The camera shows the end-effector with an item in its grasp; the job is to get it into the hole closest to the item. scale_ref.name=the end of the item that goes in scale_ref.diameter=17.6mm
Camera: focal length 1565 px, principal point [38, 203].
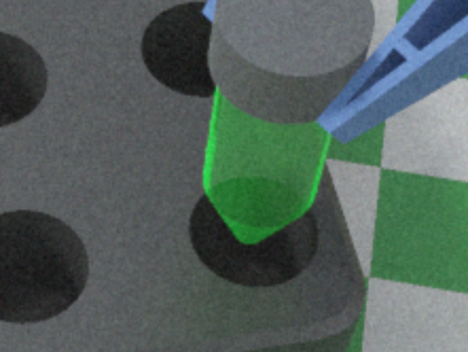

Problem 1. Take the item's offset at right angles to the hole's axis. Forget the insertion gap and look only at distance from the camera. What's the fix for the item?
Move it away from the camera.
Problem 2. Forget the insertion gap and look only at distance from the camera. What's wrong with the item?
Too close to the camera.
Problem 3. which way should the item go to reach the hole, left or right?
right
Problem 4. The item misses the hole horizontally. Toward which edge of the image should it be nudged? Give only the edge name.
right
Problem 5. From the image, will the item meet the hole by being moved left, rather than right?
No
